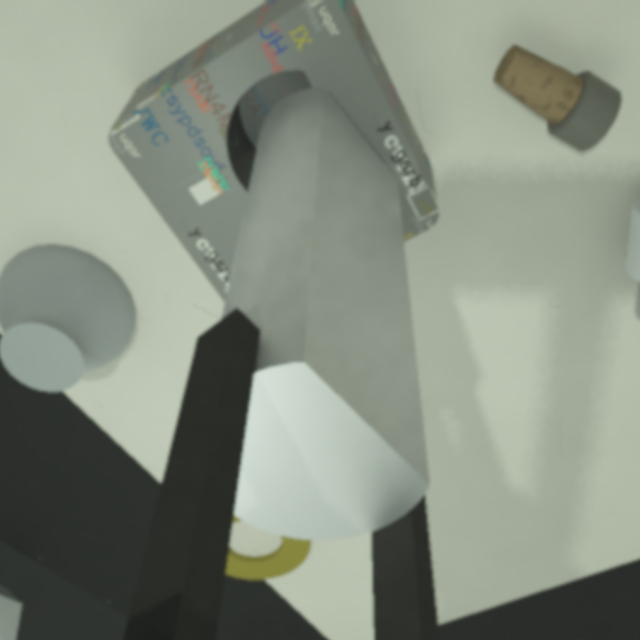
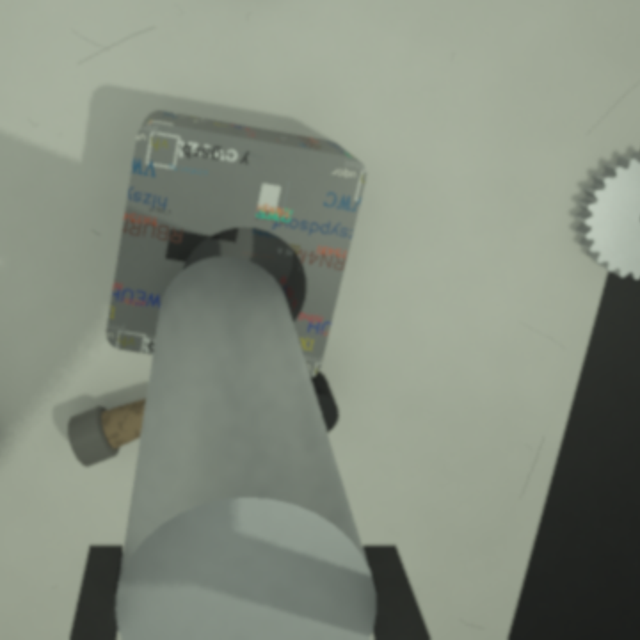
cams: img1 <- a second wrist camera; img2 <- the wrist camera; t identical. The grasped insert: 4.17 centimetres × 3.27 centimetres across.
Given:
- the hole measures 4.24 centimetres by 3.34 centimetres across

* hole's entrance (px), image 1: [297, 146]
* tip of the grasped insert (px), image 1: [329, 162]
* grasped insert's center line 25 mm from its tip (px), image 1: [327, 200]
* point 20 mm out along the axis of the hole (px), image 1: [293, 174]
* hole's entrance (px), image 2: [243, 288]
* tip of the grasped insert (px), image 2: [223, 318]
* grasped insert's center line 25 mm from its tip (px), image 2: [226, 350]
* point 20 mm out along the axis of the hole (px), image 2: [247, 310]
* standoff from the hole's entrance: 8.9 mm
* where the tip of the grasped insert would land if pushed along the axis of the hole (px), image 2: [222, 308]
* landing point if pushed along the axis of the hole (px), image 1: [329, 150]
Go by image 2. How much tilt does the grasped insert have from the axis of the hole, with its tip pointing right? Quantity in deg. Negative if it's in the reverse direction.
1
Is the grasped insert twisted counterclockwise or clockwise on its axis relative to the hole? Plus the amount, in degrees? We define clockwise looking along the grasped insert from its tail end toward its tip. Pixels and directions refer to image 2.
counterclockwise, 10 deg
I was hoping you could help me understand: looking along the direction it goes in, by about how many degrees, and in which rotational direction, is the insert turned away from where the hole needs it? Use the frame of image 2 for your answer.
10° counterclockwise
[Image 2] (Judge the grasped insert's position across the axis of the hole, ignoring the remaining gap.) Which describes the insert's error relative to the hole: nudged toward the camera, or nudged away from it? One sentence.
It's nudged away from the camera.
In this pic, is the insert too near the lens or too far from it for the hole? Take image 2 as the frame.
Too far
